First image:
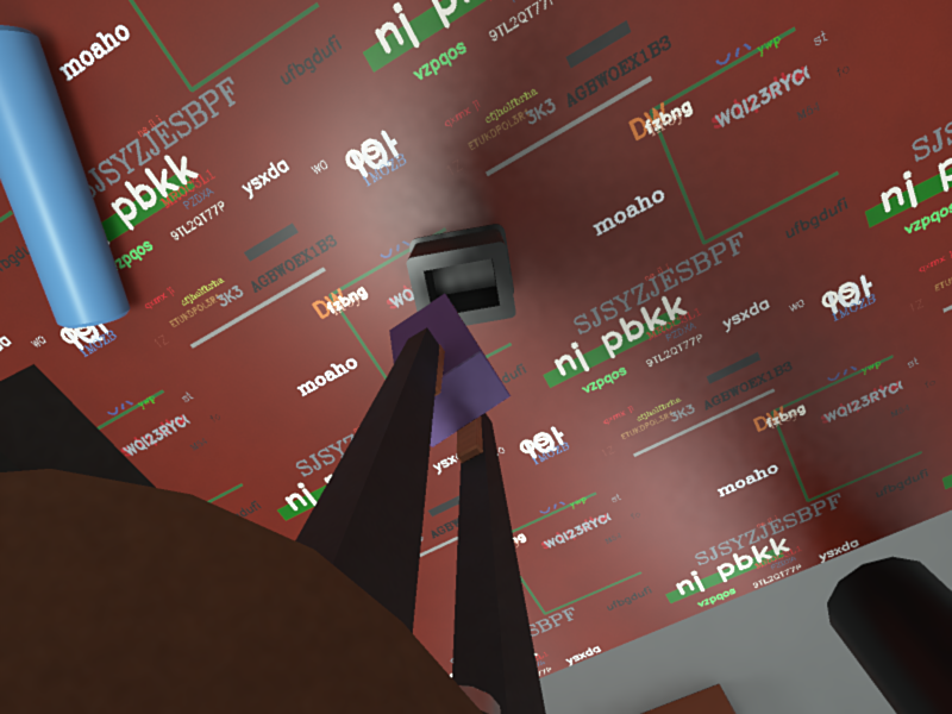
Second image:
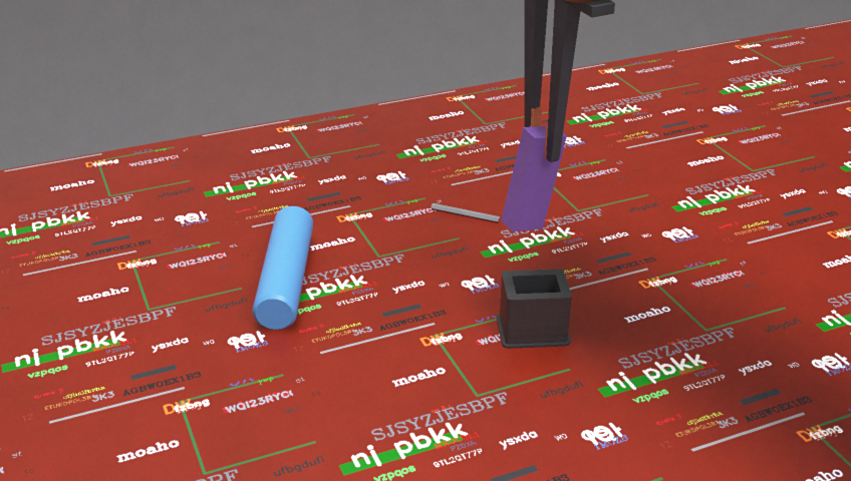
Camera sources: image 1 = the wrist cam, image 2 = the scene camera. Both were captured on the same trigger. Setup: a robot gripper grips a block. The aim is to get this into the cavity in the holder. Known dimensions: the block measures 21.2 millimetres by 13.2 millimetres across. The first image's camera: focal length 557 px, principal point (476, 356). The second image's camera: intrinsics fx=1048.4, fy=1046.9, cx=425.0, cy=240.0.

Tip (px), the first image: (428, 328)
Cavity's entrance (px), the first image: (462, 288)
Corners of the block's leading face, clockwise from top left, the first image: (389, 330), (444, 293), (466, 326), (412, 361)
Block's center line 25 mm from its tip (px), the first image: (437, 351)
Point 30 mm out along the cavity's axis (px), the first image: (461, 310)
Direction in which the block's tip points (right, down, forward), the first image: [-0.18, -0.31, 0.93]
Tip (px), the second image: (521, 224)
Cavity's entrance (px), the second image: (536, 284)
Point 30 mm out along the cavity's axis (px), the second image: (538, 242)
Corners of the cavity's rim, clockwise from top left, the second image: (511, 276), (555, 274), (560, 292), (516, 293)
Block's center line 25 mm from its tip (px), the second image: (531, 187)
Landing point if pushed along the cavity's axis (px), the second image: (518, 284)
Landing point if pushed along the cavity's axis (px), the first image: (435, 293)
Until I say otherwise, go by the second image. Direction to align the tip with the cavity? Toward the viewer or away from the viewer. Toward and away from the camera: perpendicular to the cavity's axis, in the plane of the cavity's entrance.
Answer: Away
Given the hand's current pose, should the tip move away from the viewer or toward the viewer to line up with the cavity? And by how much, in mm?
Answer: 2.2 mm away
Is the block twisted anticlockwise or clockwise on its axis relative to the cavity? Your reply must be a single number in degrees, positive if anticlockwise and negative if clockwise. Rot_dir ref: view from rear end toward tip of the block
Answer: 22
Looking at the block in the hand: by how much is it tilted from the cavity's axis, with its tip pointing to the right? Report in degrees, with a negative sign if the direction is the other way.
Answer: -9
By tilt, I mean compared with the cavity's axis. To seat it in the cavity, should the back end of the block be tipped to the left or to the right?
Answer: left
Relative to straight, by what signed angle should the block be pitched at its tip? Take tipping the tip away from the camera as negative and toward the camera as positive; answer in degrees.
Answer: -3°
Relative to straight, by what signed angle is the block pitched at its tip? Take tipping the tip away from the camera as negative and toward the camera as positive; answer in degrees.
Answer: +3°
